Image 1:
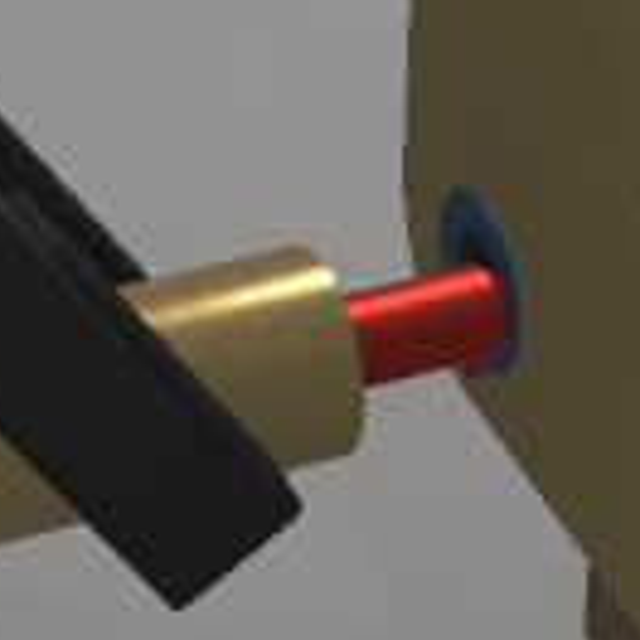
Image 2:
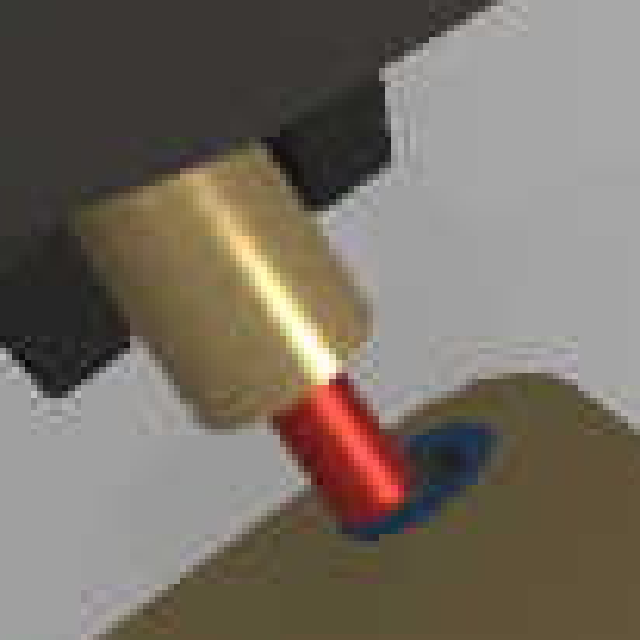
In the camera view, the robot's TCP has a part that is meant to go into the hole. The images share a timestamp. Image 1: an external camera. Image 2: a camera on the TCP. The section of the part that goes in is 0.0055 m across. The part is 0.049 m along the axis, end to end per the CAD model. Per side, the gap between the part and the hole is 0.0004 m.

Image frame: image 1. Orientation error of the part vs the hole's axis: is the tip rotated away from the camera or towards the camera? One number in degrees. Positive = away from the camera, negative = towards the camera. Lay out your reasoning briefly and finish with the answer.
If it were straight, the part would be seen about 69° from end-on
It's seen about 69° from end-on
Its back end leans 69 - 69 = 0°
=> 0

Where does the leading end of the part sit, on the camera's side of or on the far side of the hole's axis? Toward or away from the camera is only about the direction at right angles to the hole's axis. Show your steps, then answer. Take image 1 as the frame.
Image 1: tip at (496, 306), hole at (479, 281)
Image 2: tip at (380, 503), hole at (416, 480)
Let g be the gap along the axis, d the offset away from image 1's camera, and s the offset downward in image 1
s ≈ 1.7 mm
In image 1 it looks -0.6 mm out along the axis: 0.93 g + 0.36 d = -0.6
In image 2 it looks -2.6 mm across the axis (right is positive): 0.71 d - 0.7 s = -2.6
Solving: g = 0.1 mm, d = -2.0 mm
=> camera's side
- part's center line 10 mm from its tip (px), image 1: (336, 346)
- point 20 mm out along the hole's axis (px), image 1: (158, 360)
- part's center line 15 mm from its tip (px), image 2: (248, 312)
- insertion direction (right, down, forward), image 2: [0.50, 0.78, 0.37]
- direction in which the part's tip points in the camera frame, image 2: [0.50, 0.78, 0.37]
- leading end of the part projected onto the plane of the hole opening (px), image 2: (381, 505)
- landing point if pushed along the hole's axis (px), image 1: (498, 306)
